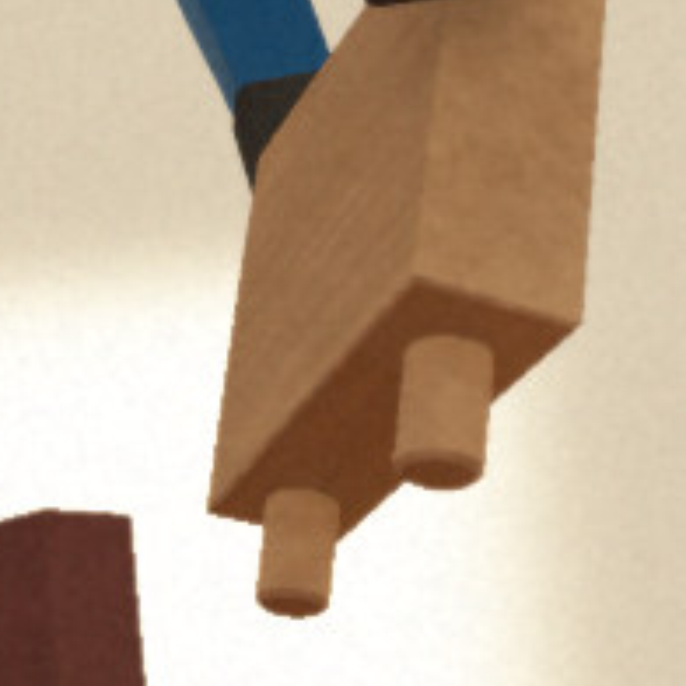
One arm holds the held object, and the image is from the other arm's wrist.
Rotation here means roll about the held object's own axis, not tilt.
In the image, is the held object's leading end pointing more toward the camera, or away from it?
toward
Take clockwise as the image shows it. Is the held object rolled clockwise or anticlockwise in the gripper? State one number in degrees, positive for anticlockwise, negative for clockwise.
-16
